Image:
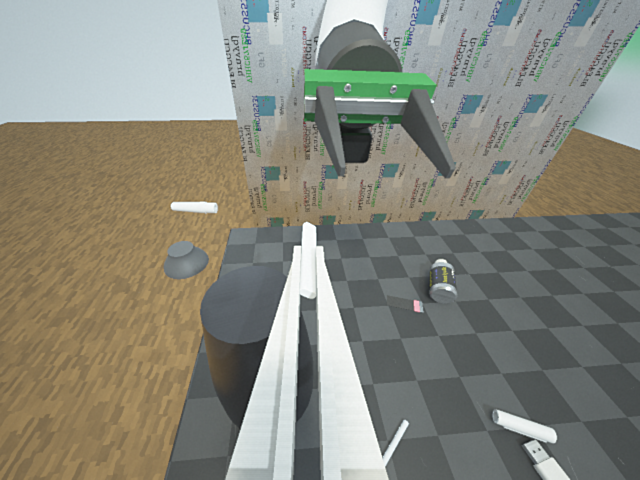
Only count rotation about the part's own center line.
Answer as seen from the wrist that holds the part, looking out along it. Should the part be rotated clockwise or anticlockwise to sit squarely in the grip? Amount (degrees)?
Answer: anticlockwise, 31°

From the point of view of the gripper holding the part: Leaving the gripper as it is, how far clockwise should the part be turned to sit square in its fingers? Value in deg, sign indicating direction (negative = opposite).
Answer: -31

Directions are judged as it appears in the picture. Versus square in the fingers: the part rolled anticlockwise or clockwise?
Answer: clockwise
